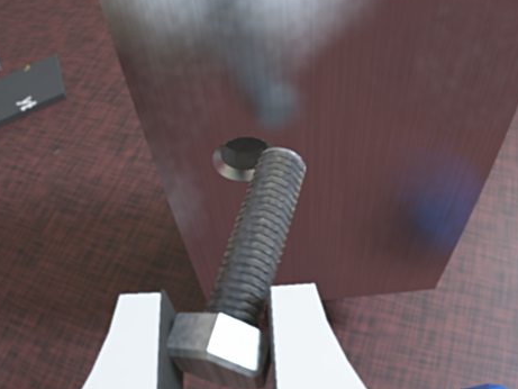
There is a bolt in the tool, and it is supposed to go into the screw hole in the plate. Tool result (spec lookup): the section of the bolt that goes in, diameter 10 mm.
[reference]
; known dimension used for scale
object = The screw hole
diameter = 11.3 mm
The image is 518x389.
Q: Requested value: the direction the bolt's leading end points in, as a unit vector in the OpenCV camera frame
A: [0.26, -0.82, 0.52]

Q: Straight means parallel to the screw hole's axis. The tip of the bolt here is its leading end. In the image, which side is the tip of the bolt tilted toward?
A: Right

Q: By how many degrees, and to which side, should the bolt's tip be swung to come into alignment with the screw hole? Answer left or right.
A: 18 degrees, left

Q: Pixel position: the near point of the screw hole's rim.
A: (244, 142)

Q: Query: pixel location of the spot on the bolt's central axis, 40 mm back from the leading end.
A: (222, 349)

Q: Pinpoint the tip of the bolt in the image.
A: (282, 163)

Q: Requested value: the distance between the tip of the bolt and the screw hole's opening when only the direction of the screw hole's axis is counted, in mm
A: 7.4 mm

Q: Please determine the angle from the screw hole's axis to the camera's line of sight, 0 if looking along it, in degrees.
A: 49 deg

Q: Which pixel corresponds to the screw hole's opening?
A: (246, 160)

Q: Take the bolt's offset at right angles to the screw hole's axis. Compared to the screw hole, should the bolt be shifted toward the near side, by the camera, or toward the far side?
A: Toward the far side, 6.8 mm.

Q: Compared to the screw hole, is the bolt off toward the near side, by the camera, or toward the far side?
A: Toward the near side, 6.8 mm.

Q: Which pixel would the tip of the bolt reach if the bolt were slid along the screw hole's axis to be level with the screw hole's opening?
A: (280, 136)

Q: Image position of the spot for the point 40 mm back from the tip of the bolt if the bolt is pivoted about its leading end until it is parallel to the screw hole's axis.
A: (299, 355)
